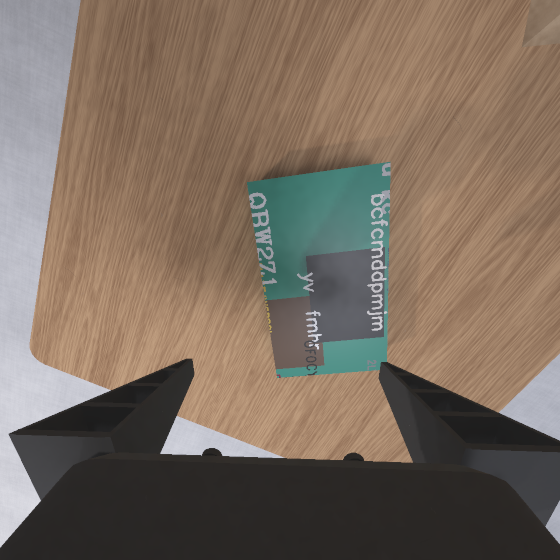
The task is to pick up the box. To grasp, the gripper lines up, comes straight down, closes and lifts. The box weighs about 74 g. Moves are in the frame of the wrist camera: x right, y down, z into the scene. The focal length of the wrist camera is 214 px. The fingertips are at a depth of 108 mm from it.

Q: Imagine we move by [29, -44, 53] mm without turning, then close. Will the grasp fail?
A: No.

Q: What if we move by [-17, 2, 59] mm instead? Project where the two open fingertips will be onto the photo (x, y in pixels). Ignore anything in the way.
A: [201, 339] and [321, 340]

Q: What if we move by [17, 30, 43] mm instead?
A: [242, 383] and [376, 386]

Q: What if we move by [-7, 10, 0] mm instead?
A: [180, 386] and [365, 391]
